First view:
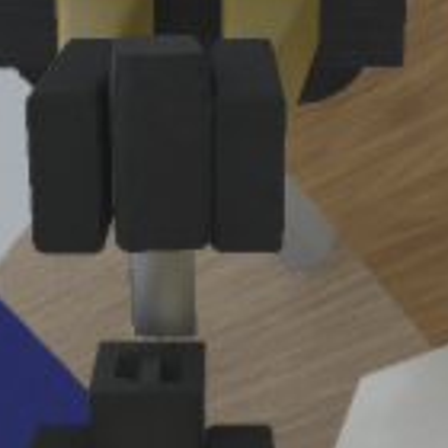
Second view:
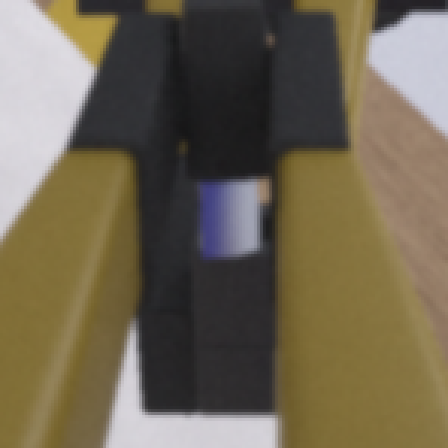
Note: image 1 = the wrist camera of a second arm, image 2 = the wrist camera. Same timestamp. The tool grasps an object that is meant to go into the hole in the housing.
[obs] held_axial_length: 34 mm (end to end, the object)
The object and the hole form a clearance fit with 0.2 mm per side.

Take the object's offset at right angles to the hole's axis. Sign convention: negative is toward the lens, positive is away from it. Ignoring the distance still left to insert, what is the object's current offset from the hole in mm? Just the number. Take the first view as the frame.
6.5
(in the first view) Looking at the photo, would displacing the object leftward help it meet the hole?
Yes
